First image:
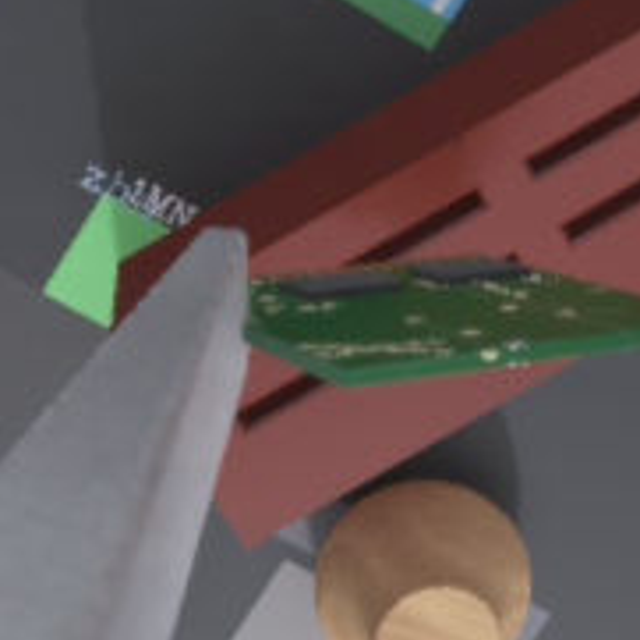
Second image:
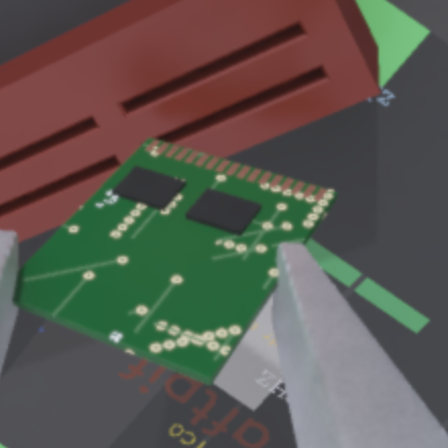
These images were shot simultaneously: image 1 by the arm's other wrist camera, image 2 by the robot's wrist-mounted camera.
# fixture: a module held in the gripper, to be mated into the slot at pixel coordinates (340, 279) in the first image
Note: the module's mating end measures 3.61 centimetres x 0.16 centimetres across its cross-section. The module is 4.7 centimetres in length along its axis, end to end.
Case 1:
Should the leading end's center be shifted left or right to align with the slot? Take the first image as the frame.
Right

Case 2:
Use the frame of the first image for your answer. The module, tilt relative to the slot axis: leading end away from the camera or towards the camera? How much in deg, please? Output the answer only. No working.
Away, 7°

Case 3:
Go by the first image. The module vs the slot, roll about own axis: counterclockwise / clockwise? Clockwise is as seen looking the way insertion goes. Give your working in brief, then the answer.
Across its leading end, its midline runs from (322,268) to (322,283)
Matched to the slot, that would run from (318,270) to (326,282)
So it's rolled about 30° clockwise
Final answer: Clockwise

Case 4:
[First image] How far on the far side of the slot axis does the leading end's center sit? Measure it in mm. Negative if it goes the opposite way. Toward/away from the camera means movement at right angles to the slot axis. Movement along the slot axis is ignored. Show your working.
The first image: leading end at (322,276), slot at (340,279)
The second image: leading end at (238,166), slot at (231,113)
Let g be the gap along the axis, d the offset away from the first image's camera, and s the offset to the right in the first image
s ≈ -1.8 mm
In the first image it looks -0.8 mm out along the axis: 0.35 g + 0.94 d + 0.01 s = -0.8
In the second image it looks 8.6 mm out along the axis: 0.39 g - 0.83 d + 0.4 s = 8.6
Solving: g = 12.3 mm, d = -5.4 mm
Final answer: -5.4

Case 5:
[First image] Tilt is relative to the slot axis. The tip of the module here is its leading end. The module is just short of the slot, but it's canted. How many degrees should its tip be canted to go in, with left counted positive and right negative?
-21°

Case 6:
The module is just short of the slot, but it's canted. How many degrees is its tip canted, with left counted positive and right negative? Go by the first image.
+21°

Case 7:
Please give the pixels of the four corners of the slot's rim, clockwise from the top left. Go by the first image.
(194,352), (476,190), (486,206), (204,369)

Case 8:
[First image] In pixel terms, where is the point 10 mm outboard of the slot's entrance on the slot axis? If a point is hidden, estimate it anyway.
(348,311)

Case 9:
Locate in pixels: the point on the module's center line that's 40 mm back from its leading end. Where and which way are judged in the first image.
(508,338)

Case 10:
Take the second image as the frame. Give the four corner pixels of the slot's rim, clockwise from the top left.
(142,144), (321,67), (326,78), (148,154)

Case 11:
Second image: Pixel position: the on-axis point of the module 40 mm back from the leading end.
(121,308)

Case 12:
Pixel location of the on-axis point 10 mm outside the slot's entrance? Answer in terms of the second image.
(224,134)

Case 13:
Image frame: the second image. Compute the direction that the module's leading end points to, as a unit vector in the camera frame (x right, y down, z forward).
[0.53, -0.51, 0.68]

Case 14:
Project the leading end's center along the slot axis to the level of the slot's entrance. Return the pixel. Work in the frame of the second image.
(246,138)

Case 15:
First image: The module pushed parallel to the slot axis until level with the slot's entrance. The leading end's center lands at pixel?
(314,239)

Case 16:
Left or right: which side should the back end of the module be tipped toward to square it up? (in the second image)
Right
